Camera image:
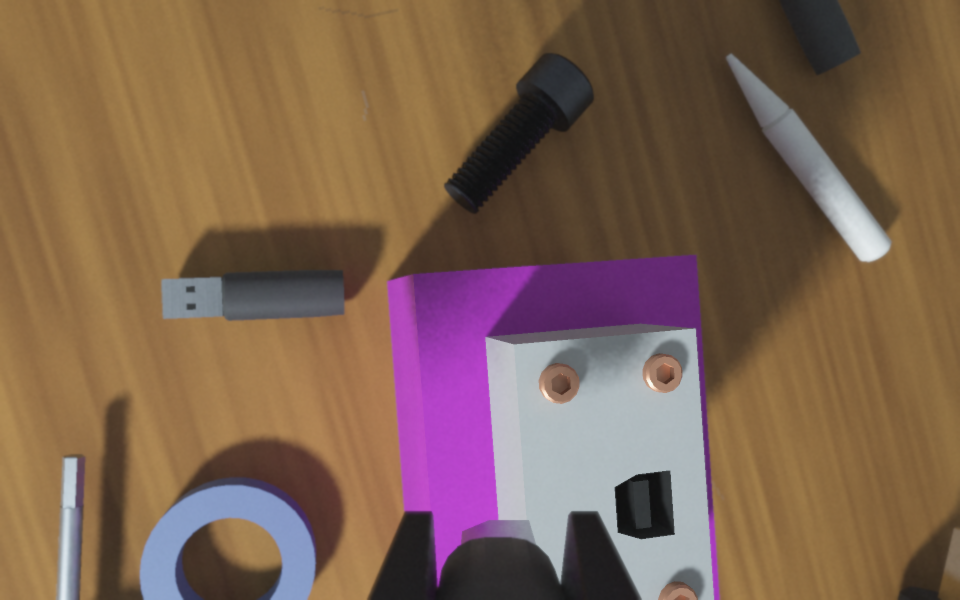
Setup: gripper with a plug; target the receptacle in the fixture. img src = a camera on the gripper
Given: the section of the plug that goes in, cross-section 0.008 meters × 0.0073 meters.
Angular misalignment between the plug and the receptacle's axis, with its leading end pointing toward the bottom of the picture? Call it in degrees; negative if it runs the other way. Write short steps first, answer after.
Leading end at (495, 556)
10 mm back along its center line: (497, 584)
If it were straight, that would be at (516, 591)
The difference has a component of 7.7 px toward the top of the picture
At about 10.37 px/mm, that's 7.7 / 10.37 = 0.7 mm
Its back end leans asin(0.7 / 10) = 4° that way, so its leading end points toward the bottom of the picture
Final answer: +4
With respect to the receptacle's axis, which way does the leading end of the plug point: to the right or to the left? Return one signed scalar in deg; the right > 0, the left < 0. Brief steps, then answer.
Leading end at (495, 556)
10 mm back along its center line: (497, 584)
If it were straight, that would be at (516, 591)
The difference has a component of 18.9 px to the left
At about 10.16 px/mm, that's 18.9 / 10.16 = 1.9 mm
Its back end leans asin(1.9 / 10) = 11° that way, so its leading end points to the right
Final answer: +11
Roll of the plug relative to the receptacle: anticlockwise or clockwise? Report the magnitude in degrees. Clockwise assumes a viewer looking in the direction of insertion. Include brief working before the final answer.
Across its leading end, its midline runs from (462, 556) to (528, 556)
Matched to the receptacle, that would run from (462, 559) to (528, 554)
So it's rolled about 5° clockwise
Final answer: 5 degrees clockwise
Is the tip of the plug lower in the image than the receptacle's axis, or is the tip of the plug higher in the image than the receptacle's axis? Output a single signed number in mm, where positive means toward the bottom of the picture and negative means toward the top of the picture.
+0.3
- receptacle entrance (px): (644, 506)
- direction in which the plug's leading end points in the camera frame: [0.00, 0.07, 1.00]
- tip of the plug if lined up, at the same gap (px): (696, 541)
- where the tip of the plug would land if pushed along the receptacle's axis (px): (471, 517)
